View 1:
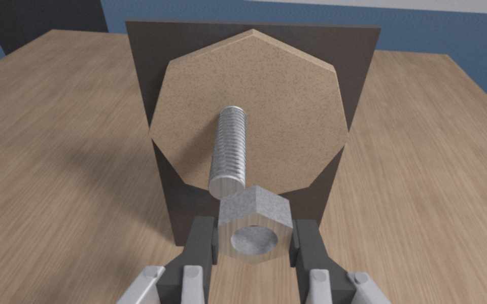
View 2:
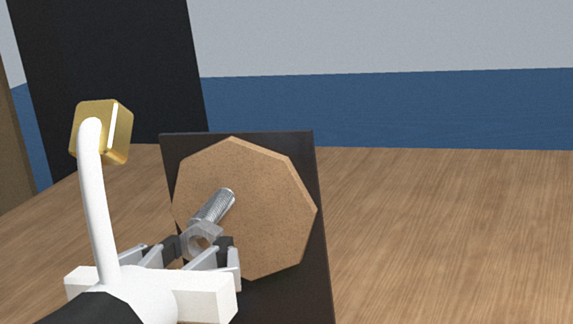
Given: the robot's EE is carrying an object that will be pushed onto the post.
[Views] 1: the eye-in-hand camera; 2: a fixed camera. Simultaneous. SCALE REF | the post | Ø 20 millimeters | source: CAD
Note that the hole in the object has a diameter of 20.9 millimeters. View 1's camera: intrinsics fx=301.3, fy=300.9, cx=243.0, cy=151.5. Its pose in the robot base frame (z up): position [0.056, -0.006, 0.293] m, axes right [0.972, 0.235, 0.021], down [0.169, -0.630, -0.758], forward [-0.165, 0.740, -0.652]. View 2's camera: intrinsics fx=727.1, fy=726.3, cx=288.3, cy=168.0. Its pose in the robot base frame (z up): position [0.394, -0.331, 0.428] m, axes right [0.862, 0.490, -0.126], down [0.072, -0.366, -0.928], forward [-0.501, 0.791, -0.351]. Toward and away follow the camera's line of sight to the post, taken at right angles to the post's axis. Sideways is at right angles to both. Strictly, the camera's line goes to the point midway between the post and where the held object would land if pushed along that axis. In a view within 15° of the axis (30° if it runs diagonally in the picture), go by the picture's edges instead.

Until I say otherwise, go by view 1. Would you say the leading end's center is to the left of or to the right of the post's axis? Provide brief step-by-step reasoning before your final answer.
Leading end at (253, 212), post at (226, 189)
Gap along the axis ≈ 11.5 mm
Pushed straight on, it lands at (253, 194)
Its miss has a component of 27.3 px to the right
Scale that way ≈ 1.94 px/mm
Offset = 27.3 / 1.94 = 14.1 mm
Final answer: right
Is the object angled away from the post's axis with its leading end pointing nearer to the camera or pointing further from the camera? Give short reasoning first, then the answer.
Leading end at (253, 212)
10 mm back along its center line: (254, 228)
If it were straight, that would be at (254, 229)
The difference has a component of 1.0 px nearer to the camera
At about 1.27 px/mm, that's 1.0 / 1.27 = 0.8 mm
Its back end leans asin(0.8 / 10) = 5° that way, so its leading end points further from the camera
Final answer: further
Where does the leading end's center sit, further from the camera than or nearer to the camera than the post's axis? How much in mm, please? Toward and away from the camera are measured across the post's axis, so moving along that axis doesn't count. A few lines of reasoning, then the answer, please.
View 1: leading end at (253, 212), post at (226, 189)
View 2: leading end at (207, 238), post at (196, 228)
Let g be the gap along the axis, d the offset away from view 1's camera, and s the offset to the right in view 1
s ≈ 14.1 mm
In view 1 it looks 10.0 mm out along the axis: 0.74 g + 0.67 d - 0.04 s = 10.0
In view 2 it looks 12.0 mm across the axis (right is positive): 0.72 d + 0.69 s = 12.0
Solving: g = 11.4 mm, d = 3.2 mm
Final answer: 3.2 mm further
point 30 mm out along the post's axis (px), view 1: (222, 240)
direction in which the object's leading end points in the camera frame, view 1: [0.01, -0.59, 0.81]
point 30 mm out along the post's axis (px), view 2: (181, 245)
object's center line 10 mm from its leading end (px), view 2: (202, 243)
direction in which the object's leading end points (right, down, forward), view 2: [0.30, -0.30, 0.91]
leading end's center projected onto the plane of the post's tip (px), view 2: (212, 232)
